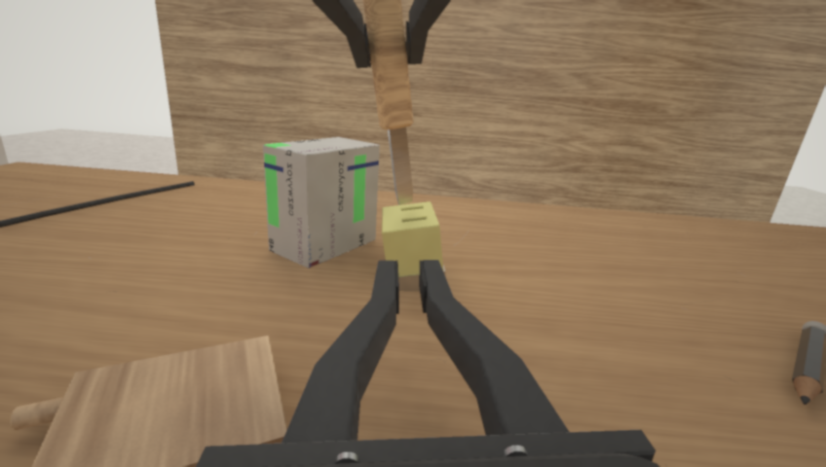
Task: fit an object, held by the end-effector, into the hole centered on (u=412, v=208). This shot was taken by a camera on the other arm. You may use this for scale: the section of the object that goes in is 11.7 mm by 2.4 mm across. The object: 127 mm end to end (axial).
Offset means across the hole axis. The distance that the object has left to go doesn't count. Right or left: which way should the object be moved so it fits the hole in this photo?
right
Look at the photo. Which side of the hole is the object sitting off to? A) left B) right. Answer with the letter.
A
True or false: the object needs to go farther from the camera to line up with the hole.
True
